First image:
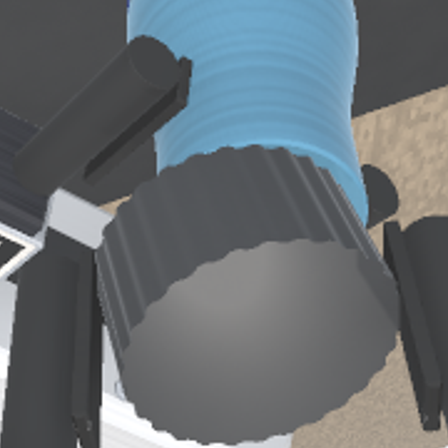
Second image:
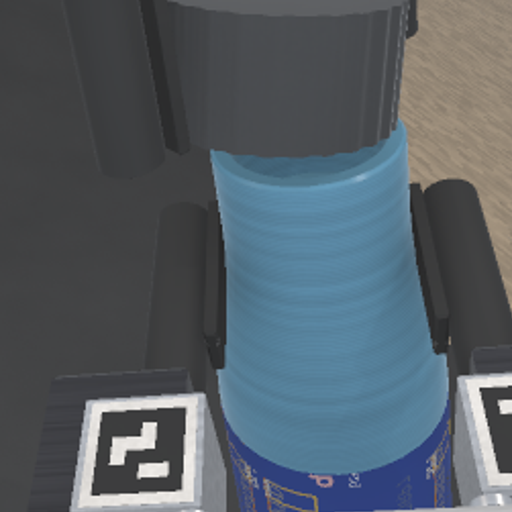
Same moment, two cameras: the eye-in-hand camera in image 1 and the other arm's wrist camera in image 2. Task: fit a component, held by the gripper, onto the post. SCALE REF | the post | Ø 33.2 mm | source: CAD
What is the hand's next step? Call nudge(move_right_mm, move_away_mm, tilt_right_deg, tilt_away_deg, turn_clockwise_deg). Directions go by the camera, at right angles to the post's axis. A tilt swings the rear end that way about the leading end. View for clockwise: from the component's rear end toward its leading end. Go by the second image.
nudge(5.5, 3.3, -9, -9, 0)
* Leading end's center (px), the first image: (223, 251)
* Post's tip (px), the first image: (262, 221)
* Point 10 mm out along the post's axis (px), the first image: (267, 267)
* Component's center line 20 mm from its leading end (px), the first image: (263, 347)
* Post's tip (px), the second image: (306, 135)
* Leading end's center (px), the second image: (270, 113)
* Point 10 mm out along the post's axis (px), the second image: (301, 82)
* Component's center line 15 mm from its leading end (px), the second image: (275, 22)
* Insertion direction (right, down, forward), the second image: [0.13, 0.88, 0.46]
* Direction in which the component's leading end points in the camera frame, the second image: [-0.03, 0.95, 0.32]
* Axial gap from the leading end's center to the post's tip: 0.007 m
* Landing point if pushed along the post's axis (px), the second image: (275, 148)
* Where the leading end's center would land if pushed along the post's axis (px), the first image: (221, 220)
